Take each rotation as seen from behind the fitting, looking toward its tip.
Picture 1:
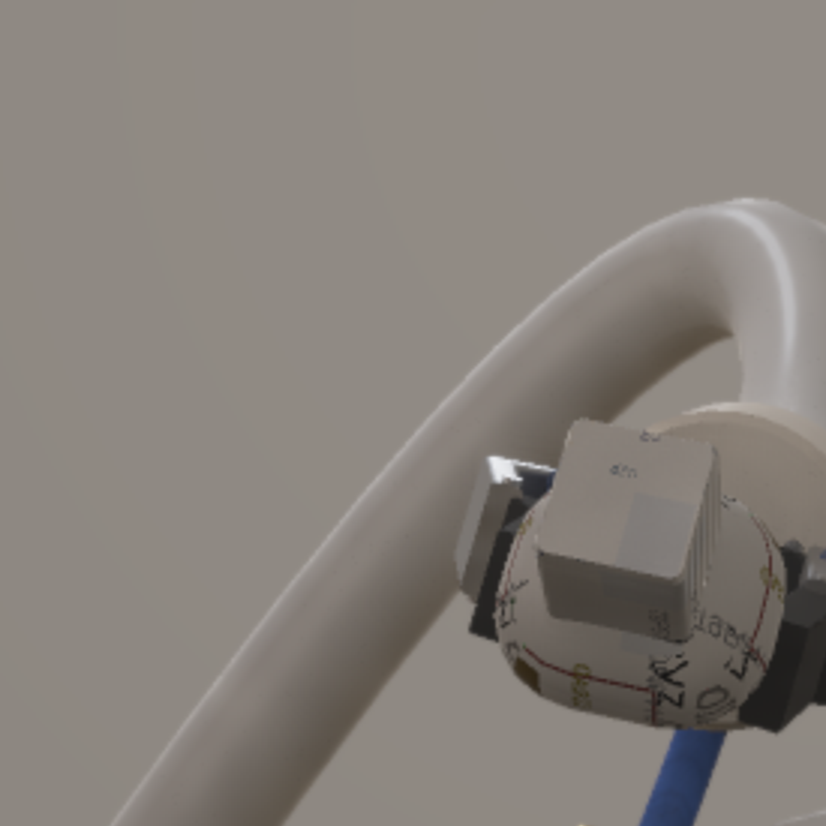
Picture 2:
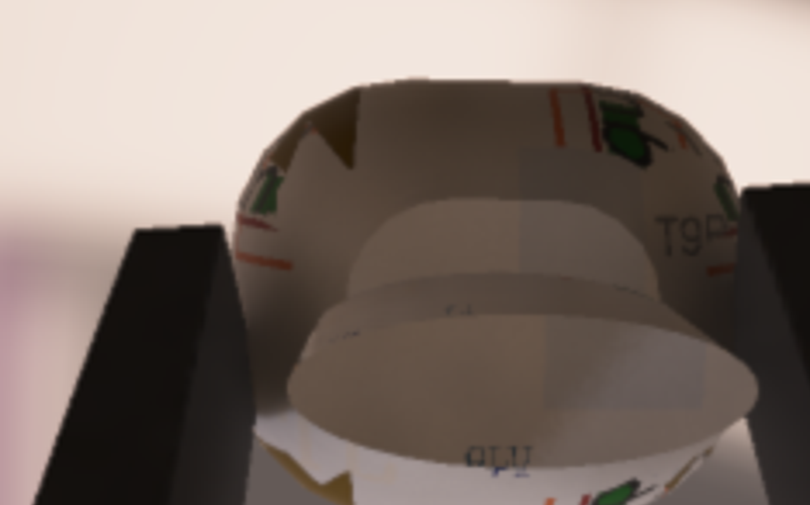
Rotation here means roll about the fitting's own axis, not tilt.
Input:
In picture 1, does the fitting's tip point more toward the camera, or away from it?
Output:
toward
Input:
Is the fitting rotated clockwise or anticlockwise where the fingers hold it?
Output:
clockwise
